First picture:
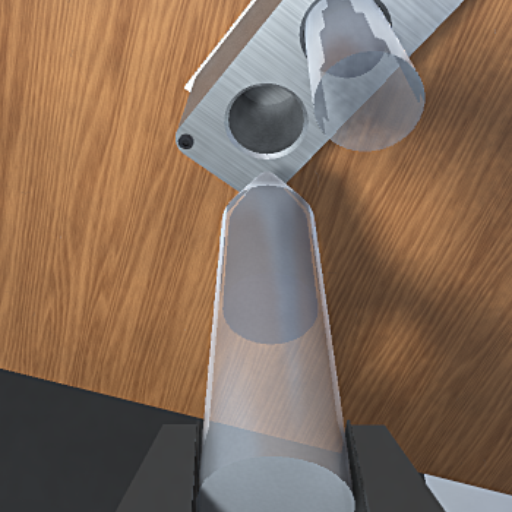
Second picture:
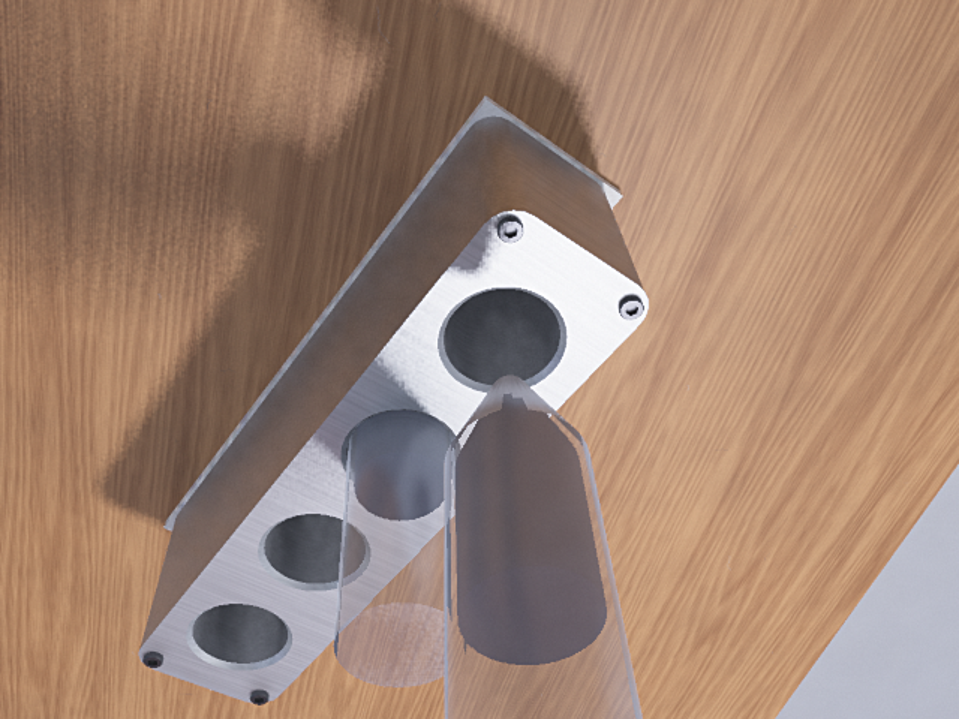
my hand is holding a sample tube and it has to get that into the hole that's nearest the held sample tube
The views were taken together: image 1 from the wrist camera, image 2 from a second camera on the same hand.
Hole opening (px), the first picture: (265, 122)
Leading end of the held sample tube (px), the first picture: (266, 180)
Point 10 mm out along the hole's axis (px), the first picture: (265, 134)
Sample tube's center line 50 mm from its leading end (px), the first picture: (269, 276)
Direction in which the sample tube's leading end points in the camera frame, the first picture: [0.05, -0.47, 0.88]
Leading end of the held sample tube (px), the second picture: (509, 388)
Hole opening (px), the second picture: (502, 342)
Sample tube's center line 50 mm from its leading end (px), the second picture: (526, 559)
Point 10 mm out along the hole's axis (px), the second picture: (506, 365)
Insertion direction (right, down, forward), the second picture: [-0.07, -0.58, 0.81]
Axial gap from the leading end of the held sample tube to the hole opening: 30 mm
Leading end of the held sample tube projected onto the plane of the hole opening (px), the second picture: (498, 314)
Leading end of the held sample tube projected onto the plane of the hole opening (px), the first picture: (268, 141)
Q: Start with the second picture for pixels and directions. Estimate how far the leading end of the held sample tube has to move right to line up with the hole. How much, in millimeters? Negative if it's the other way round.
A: 0
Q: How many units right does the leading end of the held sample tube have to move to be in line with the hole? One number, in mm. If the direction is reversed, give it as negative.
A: 0
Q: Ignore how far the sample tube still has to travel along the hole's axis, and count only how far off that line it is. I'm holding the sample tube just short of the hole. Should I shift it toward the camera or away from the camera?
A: I should shift it away from the camera.
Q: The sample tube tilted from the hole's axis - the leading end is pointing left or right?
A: Right
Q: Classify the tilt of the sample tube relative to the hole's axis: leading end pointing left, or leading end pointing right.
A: Right
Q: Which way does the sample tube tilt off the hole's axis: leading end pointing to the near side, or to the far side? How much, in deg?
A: Far side, 1 degree
